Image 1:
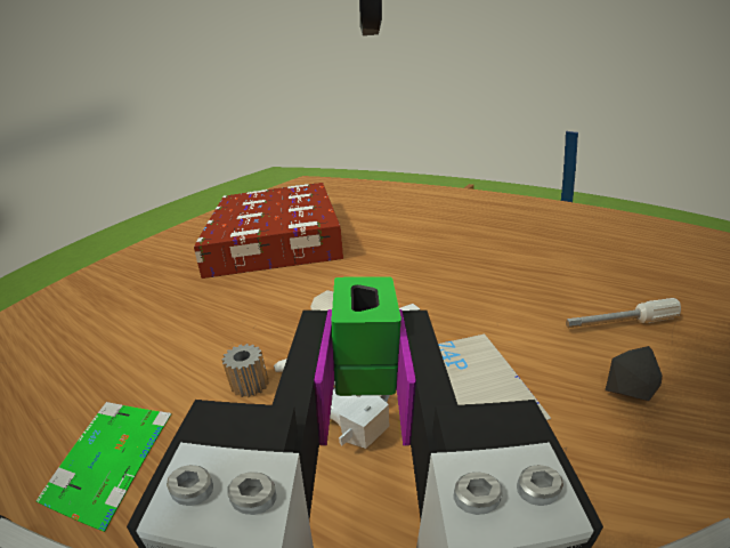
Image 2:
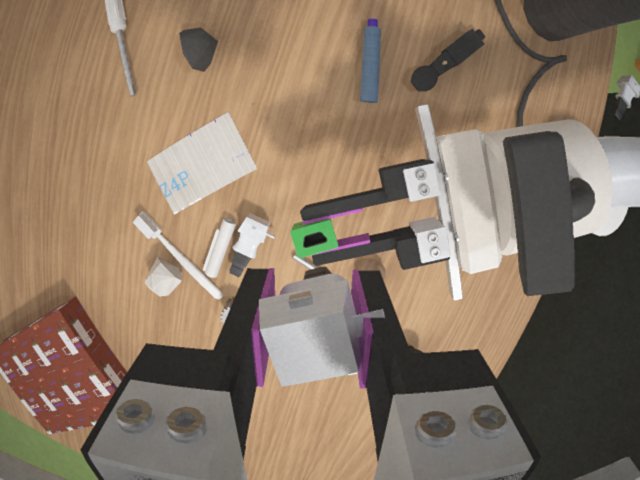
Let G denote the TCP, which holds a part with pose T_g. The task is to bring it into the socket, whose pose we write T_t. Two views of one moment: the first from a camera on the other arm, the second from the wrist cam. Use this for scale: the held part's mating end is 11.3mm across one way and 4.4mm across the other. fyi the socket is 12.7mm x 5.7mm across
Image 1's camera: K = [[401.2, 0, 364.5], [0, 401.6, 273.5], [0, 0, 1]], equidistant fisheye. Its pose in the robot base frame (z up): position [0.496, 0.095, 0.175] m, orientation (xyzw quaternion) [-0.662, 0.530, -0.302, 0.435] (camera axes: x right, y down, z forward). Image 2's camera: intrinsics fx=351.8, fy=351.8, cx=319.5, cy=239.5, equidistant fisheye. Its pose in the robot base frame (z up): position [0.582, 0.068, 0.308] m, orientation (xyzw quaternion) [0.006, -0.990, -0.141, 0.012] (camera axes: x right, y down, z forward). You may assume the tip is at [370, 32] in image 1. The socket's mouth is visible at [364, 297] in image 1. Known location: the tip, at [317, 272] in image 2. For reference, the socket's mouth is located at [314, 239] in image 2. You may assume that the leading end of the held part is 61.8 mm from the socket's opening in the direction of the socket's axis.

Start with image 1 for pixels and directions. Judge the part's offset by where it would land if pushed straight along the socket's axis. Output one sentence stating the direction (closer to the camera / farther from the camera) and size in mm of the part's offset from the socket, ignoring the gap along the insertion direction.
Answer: The part is 2 mm closer to the camera.

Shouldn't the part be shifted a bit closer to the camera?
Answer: No

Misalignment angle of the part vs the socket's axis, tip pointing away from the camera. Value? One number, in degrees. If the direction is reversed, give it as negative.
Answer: -2
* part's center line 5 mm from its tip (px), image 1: [370, 9]
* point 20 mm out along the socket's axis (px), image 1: [365, 220]
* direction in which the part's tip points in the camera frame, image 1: [0.02, 0.91, 0.41]
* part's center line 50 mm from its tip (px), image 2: [311, 342]
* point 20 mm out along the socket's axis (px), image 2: [313, 248]
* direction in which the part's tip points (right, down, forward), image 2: [0.02, -0.24, 0.97]
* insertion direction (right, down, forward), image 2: [0.00, -0.22, 0.98]
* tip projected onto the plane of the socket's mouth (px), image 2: [317, 236]
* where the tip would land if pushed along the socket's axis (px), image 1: [368, 301]

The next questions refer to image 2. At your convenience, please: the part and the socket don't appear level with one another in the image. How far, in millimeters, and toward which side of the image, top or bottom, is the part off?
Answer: Toward the top, 1 mm
